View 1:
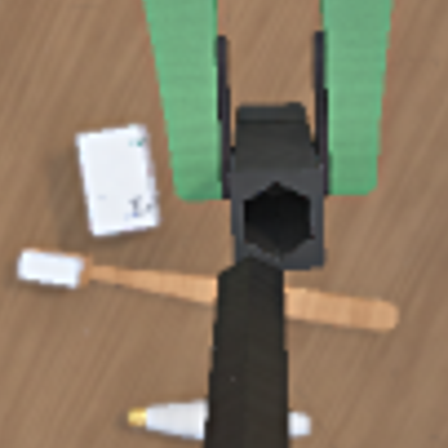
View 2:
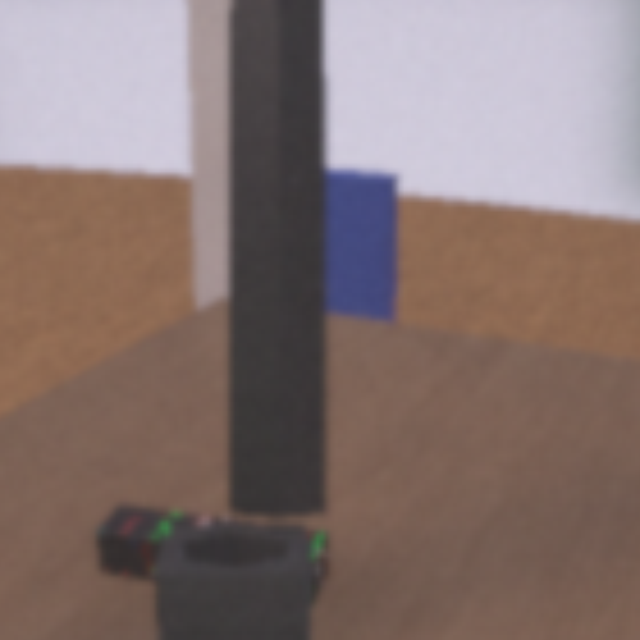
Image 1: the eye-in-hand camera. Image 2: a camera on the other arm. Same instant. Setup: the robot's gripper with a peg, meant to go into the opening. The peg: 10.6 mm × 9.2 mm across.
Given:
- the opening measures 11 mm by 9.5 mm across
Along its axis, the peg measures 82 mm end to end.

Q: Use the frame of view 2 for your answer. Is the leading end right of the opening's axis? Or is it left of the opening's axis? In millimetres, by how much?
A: right, 4.1 mm

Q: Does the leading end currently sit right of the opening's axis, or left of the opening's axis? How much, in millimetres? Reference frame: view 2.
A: right, 4.1 mm
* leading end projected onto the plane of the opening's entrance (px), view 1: (252, 287)
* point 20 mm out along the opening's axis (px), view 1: (281, 268)
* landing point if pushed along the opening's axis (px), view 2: (278, 517)
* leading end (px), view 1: (252, 288)
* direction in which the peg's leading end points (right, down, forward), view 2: [0.00, 1.00, 0.02]
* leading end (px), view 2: (278, 509)
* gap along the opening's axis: 0.7 mm
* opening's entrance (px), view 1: (277, 221)
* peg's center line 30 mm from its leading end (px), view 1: (249, 405)

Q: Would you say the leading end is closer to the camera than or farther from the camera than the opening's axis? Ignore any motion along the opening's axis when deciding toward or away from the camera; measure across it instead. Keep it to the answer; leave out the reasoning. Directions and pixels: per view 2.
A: farther
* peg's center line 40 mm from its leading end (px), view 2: (277, 99)

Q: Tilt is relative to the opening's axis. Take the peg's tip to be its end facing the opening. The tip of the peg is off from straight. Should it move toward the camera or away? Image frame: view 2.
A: away

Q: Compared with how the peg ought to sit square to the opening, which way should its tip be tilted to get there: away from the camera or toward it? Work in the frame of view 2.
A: Away from the camera
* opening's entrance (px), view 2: (234, 547)

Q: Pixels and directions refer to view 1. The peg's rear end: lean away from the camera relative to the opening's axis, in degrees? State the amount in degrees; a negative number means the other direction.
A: 6.5

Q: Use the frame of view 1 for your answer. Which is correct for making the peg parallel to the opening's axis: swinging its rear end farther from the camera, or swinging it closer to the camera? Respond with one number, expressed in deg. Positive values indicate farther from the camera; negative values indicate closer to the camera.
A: -6.5
